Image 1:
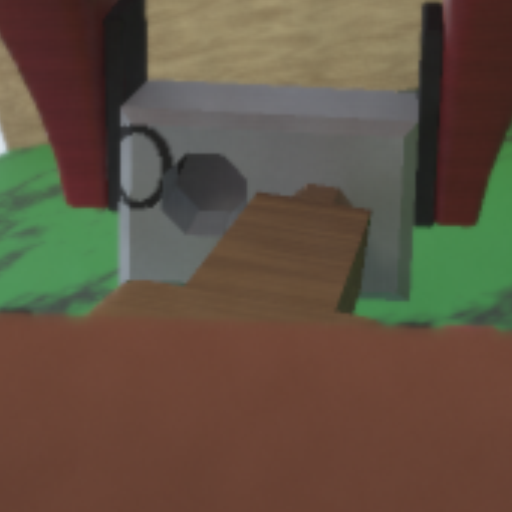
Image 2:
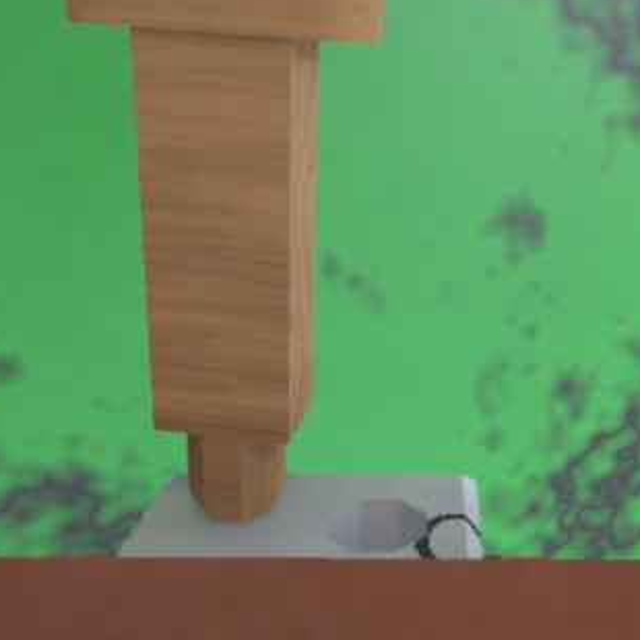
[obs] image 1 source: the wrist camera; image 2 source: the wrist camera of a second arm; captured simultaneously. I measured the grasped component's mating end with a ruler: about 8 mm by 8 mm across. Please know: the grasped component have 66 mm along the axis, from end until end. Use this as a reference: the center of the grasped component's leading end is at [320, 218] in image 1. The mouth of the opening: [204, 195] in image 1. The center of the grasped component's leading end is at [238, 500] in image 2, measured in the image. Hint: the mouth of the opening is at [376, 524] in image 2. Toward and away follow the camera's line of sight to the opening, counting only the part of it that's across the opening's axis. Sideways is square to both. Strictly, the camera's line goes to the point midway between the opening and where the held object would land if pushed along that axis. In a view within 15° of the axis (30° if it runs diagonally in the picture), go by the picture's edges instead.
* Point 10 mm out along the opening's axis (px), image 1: [187, 225]
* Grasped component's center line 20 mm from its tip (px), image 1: [290, 277]
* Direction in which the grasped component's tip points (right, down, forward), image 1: [0.09, -0.08, 0.99]
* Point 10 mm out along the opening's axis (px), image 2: [374, 422]
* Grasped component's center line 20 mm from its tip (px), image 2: [234, 293]
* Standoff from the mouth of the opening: 1 mm
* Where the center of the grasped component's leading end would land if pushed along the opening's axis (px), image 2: [239, 515]
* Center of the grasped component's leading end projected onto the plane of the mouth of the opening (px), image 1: [321, 214]

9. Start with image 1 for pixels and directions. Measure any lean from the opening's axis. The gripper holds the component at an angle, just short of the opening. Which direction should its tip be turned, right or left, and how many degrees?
Left, 5 degrees

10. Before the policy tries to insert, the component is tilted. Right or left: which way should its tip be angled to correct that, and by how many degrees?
Left, 5 degrees

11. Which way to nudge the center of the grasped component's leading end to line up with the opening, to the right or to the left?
Left

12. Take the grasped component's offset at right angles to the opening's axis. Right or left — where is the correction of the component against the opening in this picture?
Left

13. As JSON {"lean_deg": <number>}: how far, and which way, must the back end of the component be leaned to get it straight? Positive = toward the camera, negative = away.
{"lean_deg": -2}

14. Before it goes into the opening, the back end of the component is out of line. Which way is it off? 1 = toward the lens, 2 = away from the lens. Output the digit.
1

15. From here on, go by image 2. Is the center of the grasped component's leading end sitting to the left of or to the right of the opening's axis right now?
Left

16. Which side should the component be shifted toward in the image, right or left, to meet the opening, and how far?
Right, 12 mm
